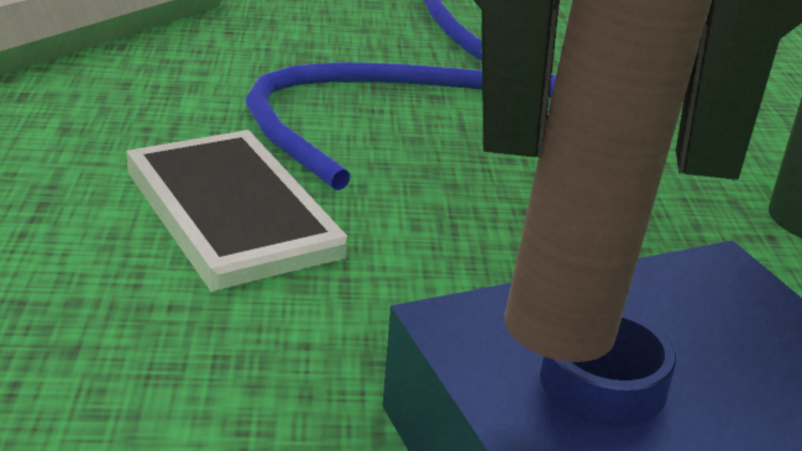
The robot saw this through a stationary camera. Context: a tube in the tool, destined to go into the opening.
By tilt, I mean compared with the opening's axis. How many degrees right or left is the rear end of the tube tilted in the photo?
3° right.
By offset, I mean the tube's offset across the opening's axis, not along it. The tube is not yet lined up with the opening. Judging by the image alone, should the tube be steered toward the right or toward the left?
Toward the right
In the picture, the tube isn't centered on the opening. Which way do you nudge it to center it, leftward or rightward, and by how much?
Rightward, 9.8 mm
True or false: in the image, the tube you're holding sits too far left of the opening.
True
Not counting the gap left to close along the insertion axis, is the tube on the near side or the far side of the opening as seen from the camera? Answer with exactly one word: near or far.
near
